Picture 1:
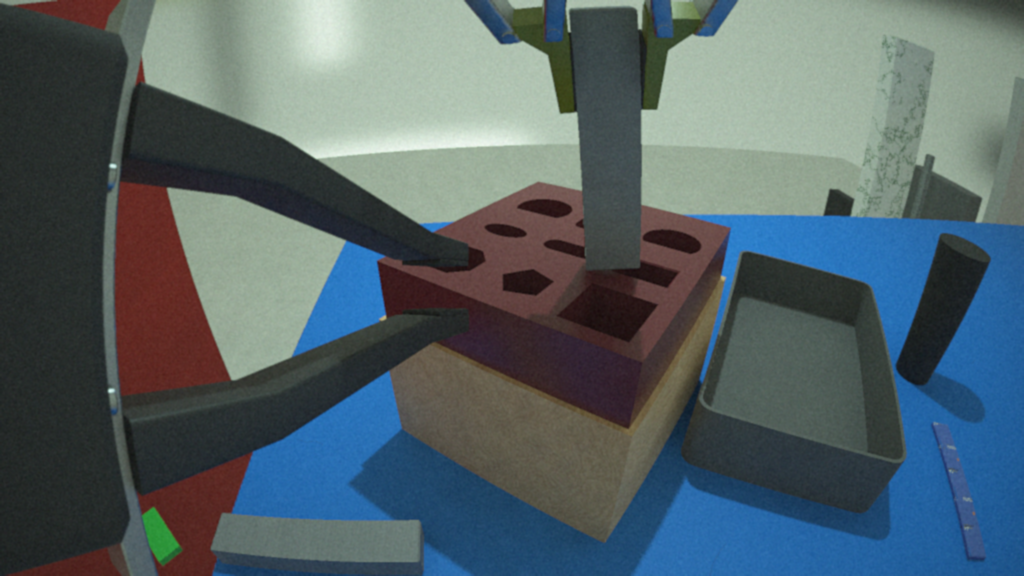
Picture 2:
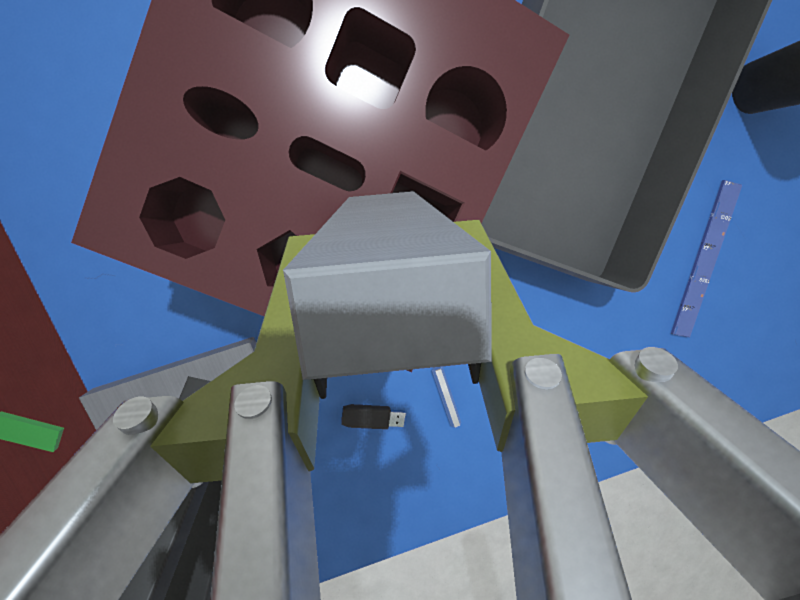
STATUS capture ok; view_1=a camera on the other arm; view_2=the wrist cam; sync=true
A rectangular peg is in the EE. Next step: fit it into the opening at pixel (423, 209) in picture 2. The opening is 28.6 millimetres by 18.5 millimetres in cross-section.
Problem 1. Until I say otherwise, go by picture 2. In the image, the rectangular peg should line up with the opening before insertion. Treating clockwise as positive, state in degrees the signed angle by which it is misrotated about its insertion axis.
-30°

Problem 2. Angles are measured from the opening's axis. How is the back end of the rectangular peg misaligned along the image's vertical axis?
Tilted down

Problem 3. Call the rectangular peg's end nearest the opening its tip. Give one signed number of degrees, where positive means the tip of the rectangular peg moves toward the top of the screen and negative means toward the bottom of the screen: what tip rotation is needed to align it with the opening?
-7

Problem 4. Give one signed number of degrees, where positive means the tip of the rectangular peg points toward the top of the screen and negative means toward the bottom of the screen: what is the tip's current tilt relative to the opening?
7

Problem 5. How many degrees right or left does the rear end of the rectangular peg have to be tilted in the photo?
5° right.

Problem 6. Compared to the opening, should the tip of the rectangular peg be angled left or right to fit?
Left.

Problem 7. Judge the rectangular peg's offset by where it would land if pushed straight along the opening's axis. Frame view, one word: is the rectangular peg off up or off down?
down

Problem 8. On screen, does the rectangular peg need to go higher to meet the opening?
Yes

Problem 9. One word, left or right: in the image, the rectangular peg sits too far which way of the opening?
left
